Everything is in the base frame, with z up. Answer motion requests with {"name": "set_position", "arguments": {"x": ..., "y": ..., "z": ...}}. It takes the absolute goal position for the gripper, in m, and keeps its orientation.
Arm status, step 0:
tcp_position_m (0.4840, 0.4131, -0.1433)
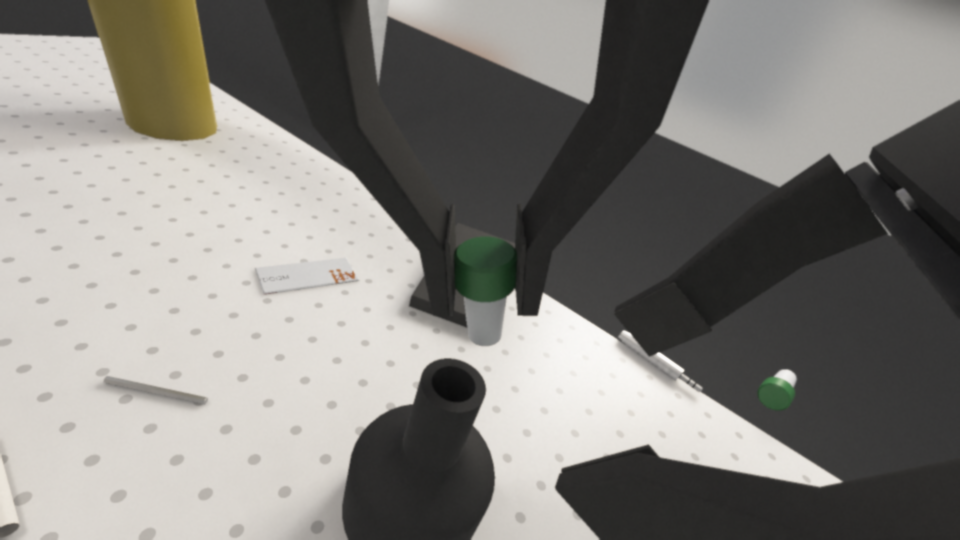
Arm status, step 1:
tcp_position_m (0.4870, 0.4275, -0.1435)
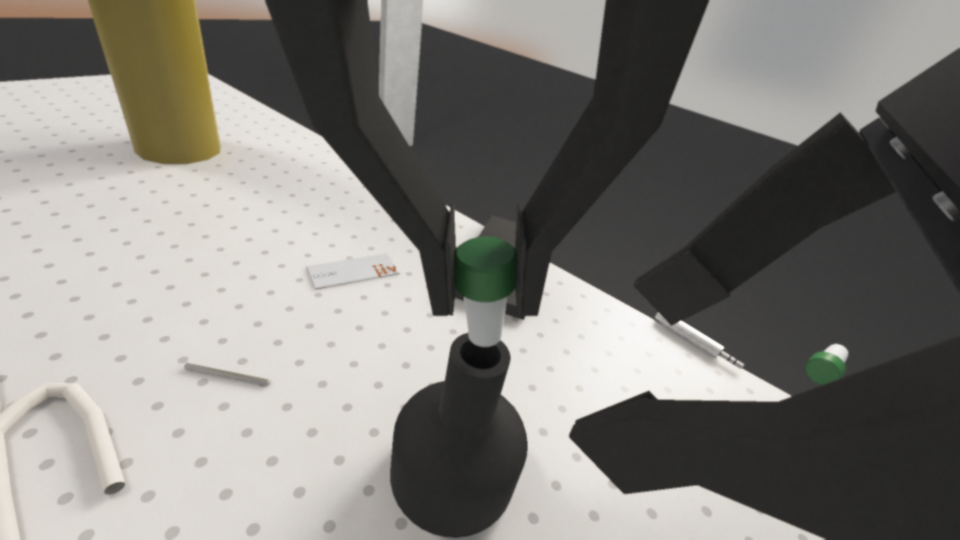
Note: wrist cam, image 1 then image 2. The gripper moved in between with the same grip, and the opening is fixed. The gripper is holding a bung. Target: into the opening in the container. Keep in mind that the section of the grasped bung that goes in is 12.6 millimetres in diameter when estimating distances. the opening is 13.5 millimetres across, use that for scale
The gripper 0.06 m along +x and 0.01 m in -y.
{"name": "set_position", "arguments": {"x": 0.5470, "y": 0.4175, "z": -0.1435}}

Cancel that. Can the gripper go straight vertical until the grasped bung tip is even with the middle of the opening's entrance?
{"name": "set_position", "arguments": {"x": 0.4870, "y": 0.4275, "z": -0.1521}}

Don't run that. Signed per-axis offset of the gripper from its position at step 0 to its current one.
(0.0030, 0.0144, -0.0002)

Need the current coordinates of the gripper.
(0.4870, 0.4275, -0.1435)
